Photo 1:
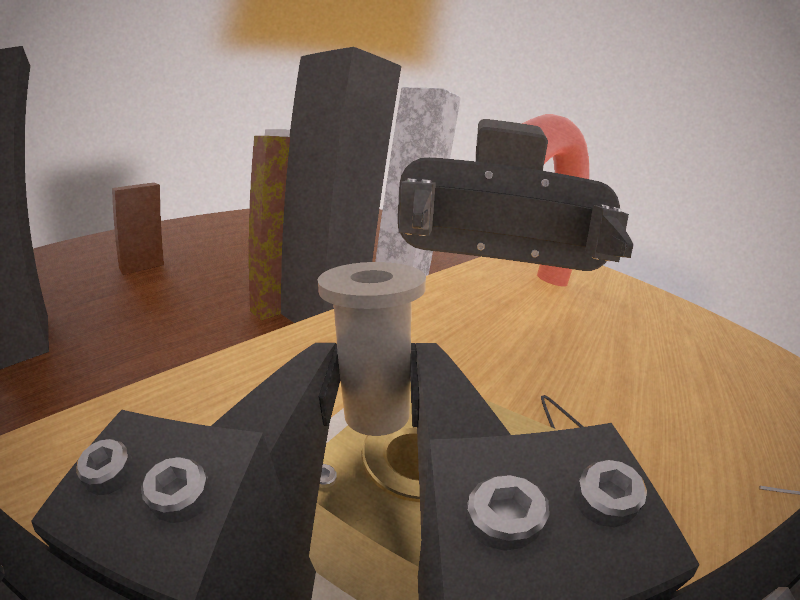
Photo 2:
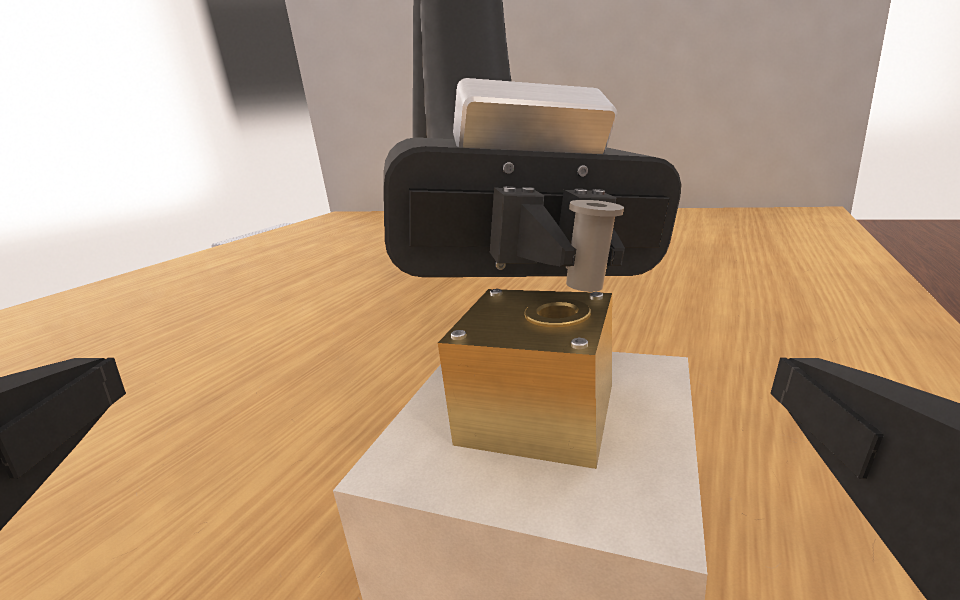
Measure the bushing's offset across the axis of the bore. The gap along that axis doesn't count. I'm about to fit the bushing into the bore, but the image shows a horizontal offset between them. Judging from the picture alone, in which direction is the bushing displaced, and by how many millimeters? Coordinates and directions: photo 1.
Left, 10.0 mm.
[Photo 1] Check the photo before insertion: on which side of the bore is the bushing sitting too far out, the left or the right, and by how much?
The left, 10.0 mm
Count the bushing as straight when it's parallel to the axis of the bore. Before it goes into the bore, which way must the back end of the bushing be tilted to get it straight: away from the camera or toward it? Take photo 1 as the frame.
The back end must be tilted 2° toward the camera.
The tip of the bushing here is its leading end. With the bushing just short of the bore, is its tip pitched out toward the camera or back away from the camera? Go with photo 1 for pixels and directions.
Out toward the camera
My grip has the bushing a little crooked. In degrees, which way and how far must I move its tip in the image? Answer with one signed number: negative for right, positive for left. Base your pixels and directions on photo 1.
9°
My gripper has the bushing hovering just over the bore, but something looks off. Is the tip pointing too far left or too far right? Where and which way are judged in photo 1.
Too far right.
